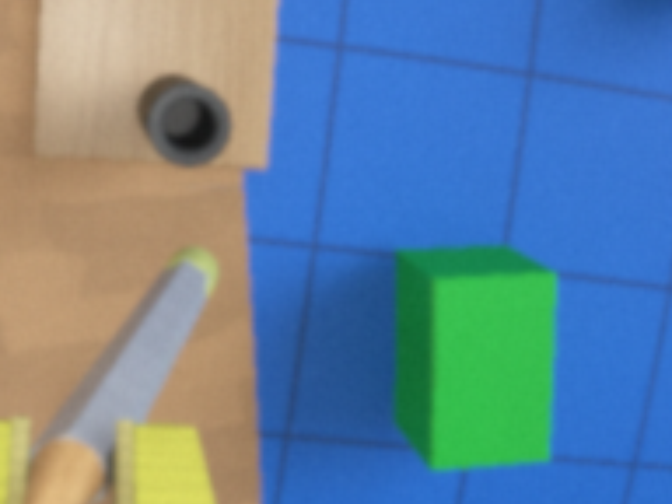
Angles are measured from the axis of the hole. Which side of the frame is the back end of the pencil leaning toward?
Left

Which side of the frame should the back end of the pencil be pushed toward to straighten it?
Right

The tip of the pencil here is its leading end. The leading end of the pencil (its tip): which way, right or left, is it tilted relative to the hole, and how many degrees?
Right, 12°

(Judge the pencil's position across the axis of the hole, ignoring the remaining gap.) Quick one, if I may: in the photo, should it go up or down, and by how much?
Up, 25 mm

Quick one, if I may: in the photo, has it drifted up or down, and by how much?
Down, 25 mm

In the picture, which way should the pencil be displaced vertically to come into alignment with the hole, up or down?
Up

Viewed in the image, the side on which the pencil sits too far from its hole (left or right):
Left
